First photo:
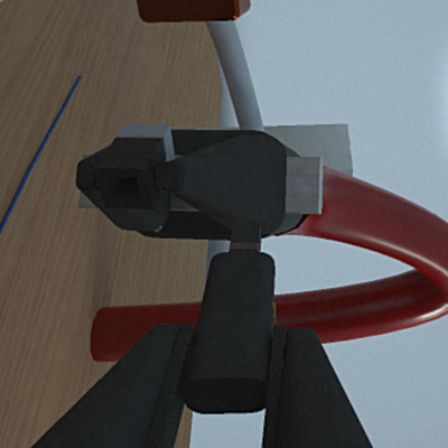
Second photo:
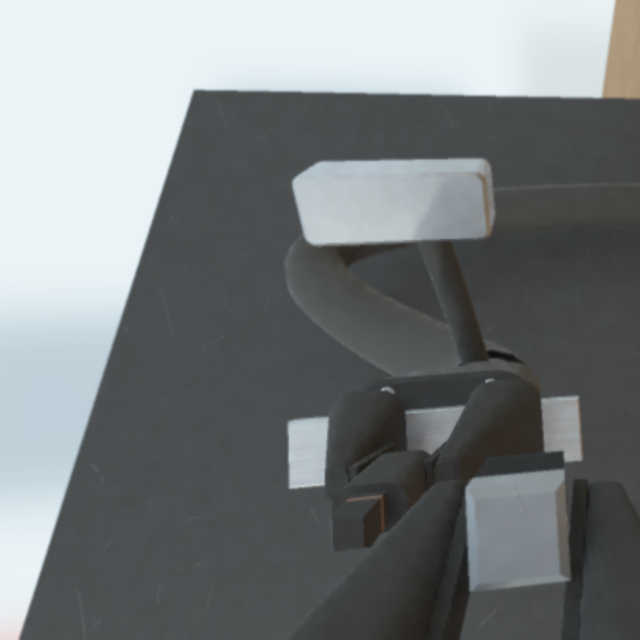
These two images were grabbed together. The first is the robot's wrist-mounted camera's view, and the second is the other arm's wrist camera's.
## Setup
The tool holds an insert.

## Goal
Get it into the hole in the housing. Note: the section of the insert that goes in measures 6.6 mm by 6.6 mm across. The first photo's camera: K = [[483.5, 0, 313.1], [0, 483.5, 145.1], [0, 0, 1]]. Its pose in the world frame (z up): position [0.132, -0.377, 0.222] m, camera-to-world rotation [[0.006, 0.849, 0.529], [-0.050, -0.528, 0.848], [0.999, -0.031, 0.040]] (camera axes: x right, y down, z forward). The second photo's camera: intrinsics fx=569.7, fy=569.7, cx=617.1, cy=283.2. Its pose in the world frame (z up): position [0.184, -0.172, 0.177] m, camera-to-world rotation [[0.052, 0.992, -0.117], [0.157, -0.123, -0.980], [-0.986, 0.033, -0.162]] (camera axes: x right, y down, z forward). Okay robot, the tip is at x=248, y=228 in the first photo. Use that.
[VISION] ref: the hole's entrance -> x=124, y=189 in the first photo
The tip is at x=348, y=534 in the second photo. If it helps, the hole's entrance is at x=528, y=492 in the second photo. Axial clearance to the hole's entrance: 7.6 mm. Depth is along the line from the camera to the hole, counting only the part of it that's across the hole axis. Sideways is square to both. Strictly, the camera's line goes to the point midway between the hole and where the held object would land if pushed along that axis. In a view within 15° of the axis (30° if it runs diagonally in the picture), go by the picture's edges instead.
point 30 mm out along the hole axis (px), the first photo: x=74, y=277
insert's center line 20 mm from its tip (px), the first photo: x=240, y=287
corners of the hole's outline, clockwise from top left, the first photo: x=107, y=177, x=136, y=177, x=141, y=200, x=113, y=200
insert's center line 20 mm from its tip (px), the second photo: x=378, y=500
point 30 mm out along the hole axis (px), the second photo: x=536, y=460
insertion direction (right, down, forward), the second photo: [0.09, -0.12, -0.99]
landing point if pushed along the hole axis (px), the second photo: x=330, y=549
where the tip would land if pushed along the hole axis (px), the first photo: x=251, y=209
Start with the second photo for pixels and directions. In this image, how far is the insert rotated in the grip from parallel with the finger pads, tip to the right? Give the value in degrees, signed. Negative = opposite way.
3
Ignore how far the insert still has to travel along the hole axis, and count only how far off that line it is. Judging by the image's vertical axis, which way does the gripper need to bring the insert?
Up
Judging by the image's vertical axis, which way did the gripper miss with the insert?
Down
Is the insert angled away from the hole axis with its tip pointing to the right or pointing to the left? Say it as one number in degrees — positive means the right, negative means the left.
3
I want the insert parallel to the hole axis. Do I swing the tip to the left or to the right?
left
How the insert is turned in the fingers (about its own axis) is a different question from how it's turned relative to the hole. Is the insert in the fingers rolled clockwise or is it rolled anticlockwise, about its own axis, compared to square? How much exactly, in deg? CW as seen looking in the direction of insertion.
0 degrees
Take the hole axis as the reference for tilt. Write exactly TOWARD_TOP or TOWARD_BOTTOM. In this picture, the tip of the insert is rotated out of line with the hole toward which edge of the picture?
TOWARD_BOTTOM
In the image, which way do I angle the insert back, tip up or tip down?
Tip up
